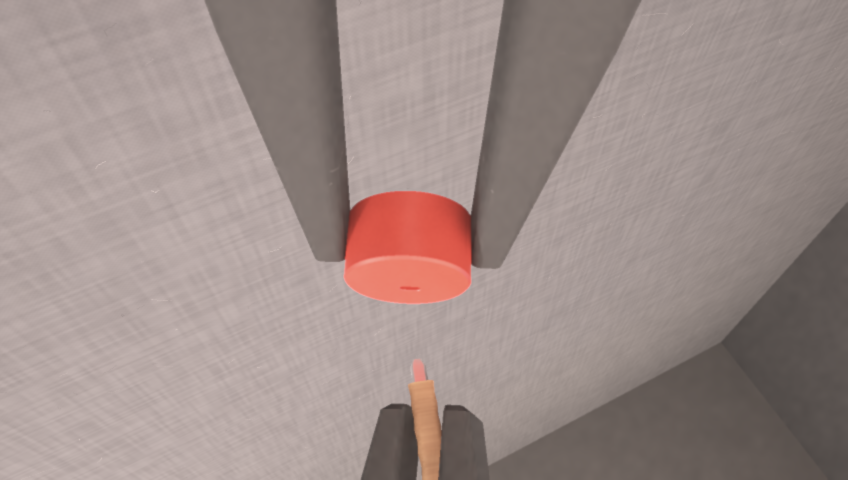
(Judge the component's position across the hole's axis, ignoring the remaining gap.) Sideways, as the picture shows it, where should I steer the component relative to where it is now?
Further left
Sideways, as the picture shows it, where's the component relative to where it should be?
Too far right
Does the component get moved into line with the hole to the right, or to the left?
left
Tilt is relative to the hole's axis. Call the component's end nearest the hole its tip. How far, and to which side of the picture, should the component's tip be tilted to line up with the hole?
11° to the right
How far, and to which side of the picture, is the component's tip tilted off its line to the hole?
11° to the left
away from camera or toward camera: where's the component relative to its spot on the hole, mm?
away from camera, 38.1 mm
